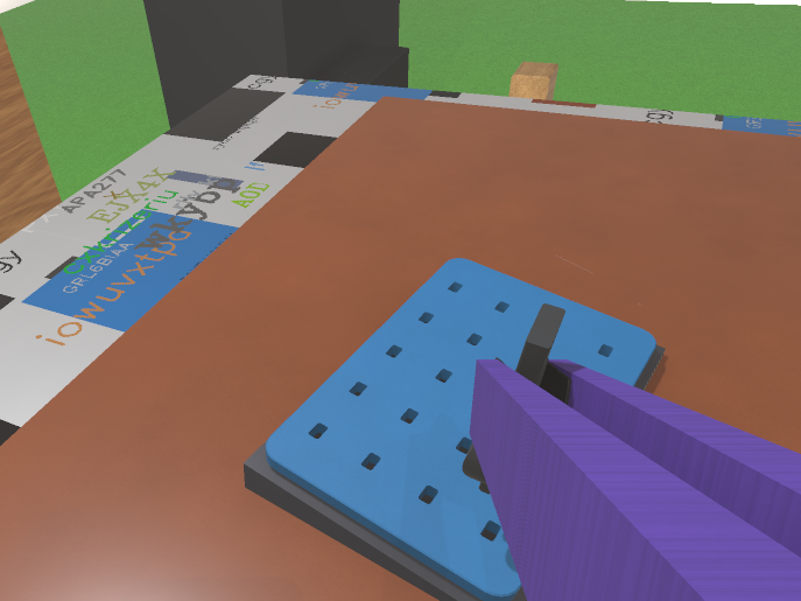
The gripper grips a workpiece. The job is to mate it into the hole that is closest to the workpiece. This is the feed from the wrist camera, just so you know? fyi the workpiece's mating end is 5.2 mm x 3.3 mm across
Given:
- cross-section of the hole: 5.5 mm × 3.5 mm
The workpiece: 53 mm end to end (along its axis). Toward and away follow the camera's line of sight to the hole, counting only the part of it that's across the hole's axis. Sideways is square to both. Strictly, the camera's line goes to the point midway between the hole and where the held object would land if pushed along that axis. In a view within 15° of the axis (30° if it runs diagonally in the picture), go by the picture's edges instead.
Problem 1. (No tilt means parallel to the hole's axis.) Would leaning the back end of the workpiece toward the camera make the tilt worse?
Yes
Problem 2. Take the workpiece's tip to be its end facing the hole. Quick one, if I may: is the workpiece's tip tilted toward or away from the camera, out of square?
Away
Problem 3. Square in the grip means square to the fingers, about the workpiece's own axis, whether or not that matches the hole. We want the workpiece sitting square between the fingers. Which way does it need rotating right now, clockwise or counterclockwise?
It needs rotating counterclockwise, by 29°.
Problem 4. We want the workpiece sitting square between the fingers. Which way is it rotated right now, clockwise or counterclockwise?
Right now it's rotated clockwise, by 29°.
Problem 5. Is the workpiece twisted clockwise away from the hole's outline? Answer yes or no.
No
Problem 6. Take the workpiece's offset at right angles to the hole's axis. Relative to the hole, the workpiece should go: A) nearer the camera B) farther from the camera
A
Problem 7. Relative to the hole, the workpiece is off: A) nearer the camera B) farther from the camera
B
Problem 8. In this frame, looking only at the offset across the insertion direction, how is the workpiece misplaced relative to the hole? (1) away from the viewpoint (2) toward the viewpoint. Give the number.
1
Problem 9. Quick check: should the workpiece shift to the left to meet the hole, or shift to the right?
It should shift to the right.
